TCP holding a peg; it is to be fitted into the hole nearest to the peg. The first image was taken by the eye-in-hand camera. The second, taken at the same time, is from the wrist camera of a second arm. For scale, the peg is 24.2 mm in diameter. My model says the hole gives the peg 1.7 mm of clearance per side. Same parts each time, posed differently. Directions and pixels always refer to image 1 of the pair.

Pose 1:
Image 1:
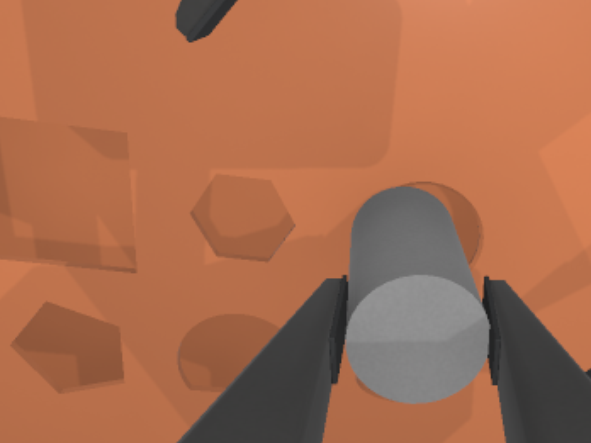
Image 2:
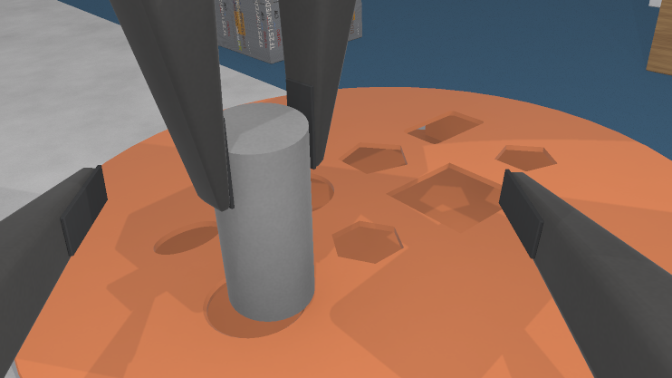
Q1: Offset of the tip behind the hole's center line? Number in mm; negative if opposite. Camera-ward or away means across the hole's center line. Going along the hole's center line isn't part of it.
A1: -2
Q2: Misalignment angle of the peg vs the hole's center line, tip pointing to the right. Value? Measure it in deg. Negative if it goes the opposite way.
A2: -3

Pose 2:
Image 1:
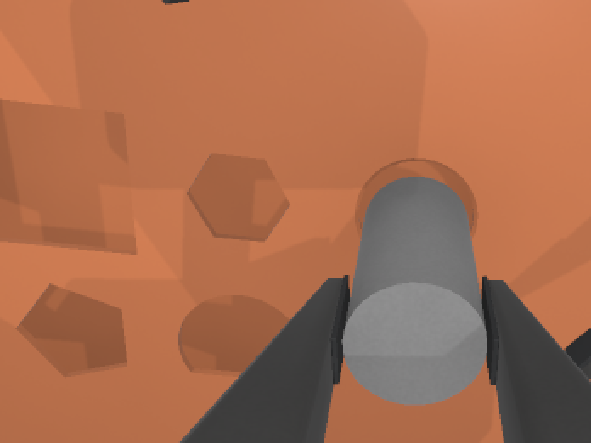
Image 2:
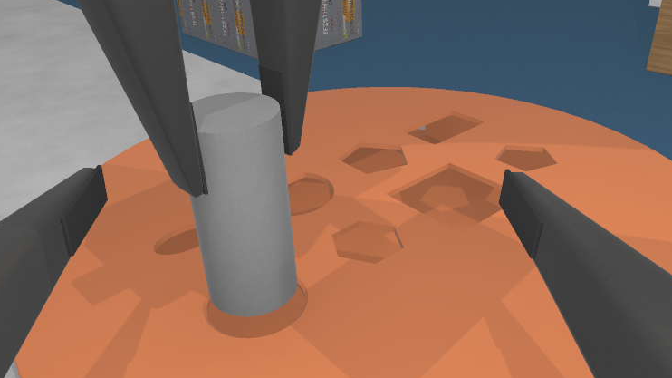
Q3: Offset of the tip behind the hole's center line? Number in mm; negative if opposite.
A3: 0
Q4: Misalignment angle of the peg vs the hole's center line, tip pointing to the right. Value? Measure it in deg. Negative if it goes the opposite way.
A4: 0
